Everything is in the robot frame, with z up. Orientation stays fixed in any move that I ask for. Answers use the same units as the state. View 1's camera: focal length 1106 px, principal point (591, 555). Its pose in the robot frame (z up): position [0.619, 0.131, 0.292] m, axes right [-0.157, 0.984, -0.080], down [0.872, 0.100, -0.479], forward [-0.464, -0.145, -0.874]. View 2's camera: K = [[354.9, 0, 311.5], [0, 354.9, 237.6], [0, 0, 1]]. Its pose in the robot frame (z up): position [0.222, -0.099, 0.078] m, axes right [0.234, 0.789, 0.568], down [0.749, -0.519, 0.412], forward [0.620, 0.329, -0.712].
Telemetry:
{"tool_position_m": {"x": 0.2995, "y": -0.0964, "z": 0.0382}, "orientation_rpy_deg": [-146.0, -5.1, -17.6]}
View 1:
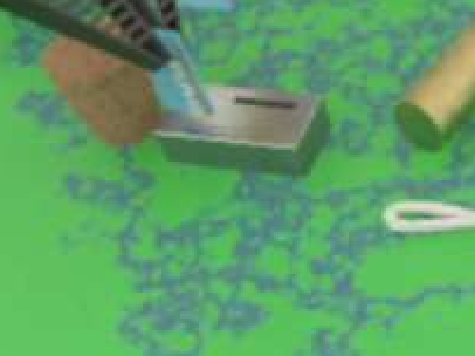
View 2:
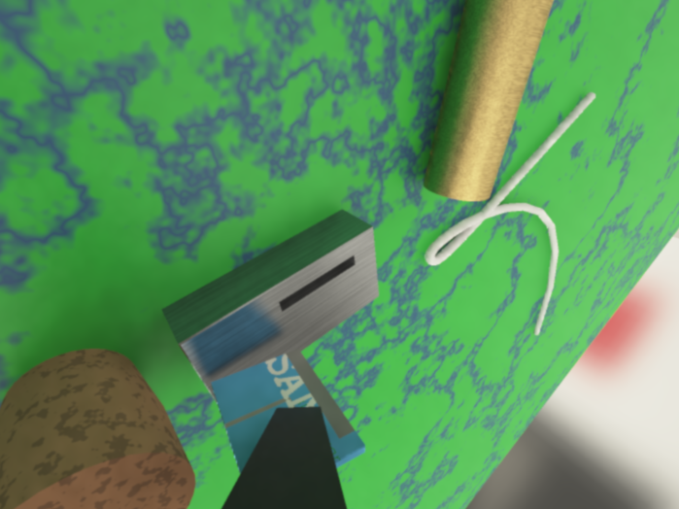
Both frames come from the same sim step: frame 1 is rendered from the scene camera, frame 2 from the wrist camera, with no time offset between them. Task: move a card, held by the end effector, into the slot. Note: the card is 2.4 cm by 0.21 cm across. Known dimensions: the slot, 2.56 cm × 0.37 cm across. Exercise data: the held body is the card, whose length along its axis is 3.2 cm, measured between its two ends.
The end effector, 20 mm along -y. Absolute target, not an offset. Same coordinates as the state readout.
{"x": 0.2995, "y": -0.1164, "z": 0.0382}
